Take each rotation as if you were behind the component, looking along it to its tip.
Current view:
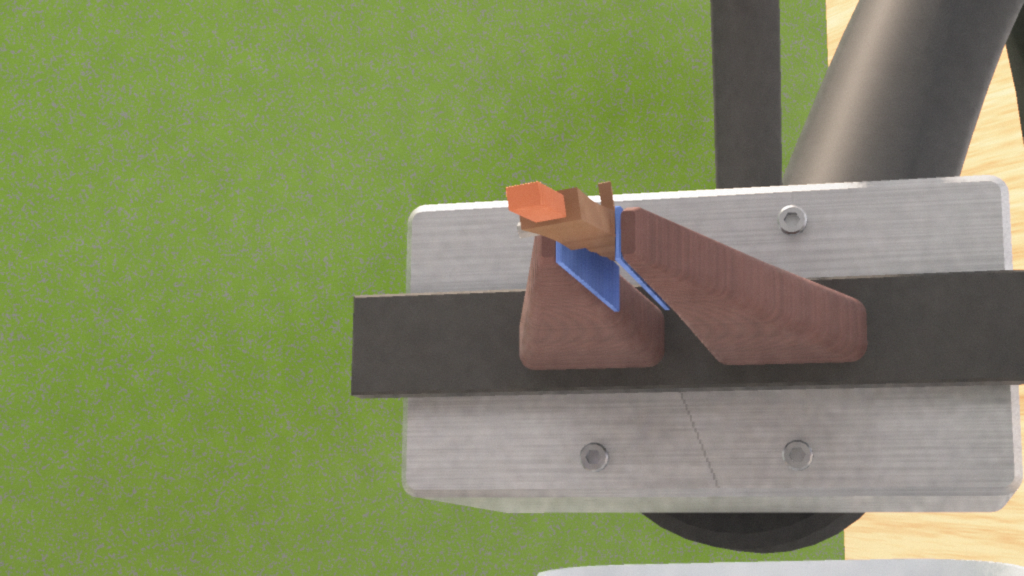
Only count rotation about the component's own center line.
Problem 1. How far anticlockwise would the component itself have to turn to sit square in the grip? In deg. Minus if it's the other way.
7
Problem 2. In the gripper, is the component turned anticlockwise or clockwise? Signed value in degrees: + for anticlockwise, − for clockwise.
-7
